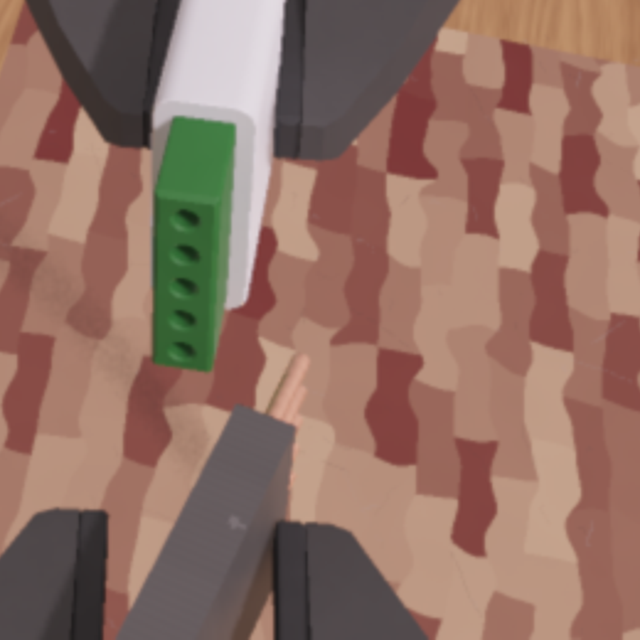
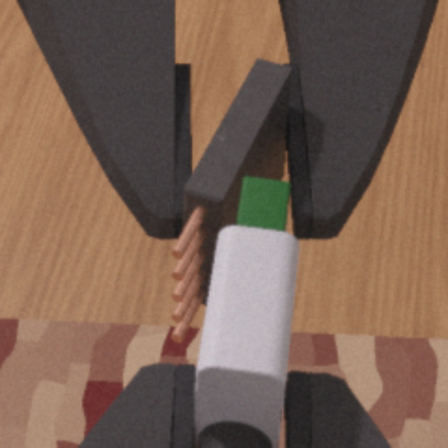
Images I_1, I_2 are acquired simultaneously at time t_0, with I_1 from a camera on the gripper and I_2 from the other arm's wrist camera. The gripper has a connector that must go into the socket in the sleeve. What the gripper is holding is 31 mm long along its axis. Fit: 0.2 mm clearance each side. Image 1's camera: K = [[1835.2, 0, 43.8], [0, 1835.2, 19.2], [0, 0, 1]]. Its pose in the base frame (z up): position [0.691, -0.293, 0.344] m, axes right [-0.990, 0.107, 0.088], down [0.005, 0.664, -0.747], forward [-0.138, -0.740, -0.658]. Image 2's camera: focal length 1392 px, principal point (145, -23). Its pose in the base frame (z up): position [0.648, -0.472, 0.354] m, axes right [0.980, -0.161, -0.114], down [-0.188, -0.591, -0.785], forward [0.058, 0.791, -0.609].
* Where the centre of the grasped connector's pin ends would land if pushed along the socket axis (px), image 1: (295, 413)
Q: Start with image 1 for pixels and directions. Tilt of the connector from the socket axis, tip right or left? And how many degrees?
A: 13.9° right
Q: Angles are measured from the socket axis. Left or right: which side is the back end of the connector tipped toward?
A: Left
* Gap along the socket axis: 0 mm
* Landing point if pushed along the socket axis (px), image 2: (176, 301)
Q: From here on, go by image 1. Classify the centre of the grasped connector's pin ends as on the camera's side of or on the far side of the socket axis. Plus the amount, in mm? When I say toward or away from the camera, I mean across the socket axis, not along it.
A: 11 mm to the far side
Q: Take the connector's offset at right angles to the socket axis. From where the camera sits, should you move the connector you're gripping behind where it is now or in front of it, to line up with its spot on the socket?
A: In front
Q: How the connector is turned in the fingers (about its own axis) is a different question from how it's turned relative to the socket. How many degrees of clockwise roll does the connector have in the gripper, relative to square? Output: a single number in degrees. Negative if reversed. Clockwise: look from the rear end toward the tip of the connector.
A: -0.4
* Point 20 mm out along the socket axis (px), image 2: (280, 104)
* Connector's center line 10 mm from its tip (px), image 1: (244, 521)
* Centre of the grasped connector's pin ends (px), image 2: (177, 298)
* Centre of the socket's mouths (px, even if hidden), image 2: (262, 238)
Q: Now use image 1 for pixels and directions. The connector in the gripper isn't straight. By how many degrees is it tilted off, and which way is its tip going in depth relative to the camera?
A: 2.0°, tip toward the camera
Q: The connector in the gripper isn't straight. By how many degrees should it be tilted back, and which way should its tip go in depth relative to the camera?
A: 2.0°, tip away from the camera
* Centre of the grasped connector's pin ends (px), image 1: (294, 418)
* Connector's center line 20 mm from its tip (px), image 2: (240, 176)
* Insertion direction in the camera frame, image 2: [-0.16, 0.62, -0.77]
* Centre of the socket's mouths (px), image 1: (183, 288)
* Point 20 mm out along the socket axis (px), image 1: (132, 519)
